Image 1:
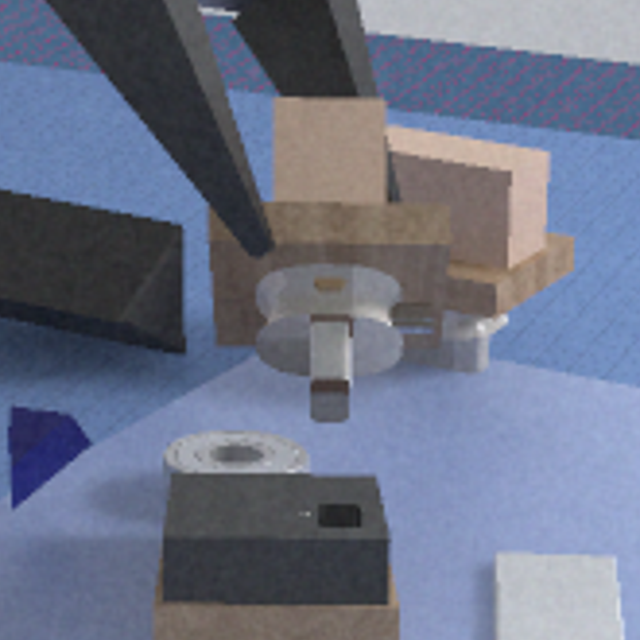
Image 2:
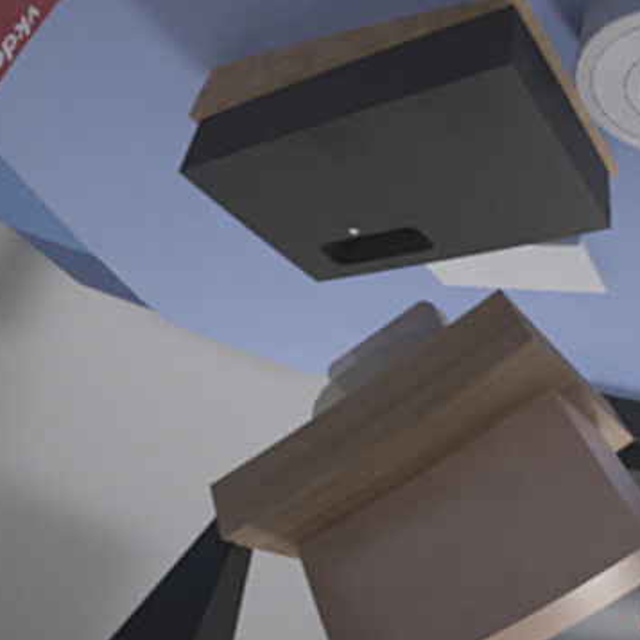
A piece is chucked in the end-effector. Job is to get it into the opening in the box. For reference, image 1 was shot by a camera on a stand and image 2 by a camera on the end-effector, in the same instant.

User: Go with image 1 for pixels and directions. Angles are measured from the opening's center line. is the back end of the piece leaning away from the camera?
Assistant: yes
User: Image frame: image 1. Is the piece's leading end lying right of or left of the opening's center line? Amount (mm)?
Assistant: 3 mm left
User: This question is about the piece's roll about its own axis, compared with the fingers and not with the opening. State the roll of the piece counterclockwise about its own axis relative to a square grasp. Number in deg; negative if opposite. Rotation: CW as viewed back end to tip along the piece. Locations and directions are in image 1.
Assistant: 30
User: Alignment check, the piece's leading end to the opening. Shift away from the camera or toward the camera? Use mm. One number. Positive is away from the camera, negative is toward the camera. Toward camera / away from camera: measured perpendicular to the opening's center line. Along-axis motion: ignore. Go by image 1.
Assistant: -9
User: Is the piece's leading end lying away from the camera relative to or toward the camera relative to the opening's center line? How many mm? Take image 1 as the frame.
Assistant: 9 mm away
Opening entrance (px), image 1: x=340, y=516
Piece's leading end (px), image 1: x=329, y=400
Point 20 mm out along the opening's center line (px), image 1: x=340, y=431
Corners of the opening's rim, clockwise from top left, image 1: x=315, y=504, x=360, y=504, x=364, y=528, x=318, y=528
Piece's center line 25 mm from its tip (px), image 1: x=329, y=303
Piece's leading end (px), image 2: x=384, y=342
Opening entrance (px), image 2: x=374, y=247
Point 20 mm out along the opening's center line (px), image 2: x=359, y=325
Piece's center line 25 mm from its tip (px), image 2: x=429, y=440
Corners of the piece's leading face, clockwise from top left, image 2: x=323, y=368, x=423, y=297, x=445, y=315, x=348, y=383
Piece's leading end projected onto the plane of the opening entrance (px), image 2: x=401, y=236
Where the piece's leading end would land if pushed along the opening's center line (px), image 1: x=329, y=508
